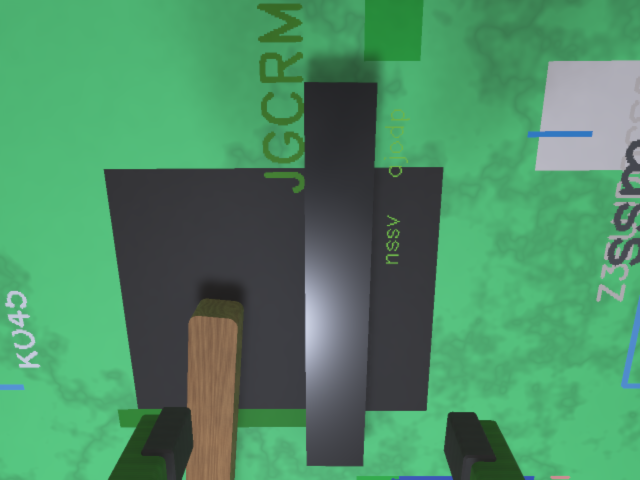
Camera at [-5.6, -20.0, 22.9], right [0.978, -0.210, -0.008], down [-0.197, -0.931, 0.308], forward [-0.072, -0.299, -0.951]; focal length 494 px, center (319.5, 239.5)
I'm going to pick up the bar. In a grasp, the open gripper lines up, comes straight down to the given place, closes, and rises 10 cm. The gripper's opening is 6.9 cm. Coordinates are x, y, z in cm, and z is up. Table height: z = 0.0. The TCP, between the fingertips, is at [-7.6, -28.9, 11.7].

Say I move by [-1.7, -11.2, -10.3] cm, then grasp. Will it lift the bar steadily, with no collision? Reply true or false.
false

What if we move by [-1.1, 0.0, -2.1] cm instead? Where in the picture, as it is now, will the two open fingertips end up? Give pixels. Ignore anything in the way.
[177, 388] and [395, 391]

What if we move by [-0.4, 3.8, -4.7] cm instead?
[183, 245] and [385, 249]
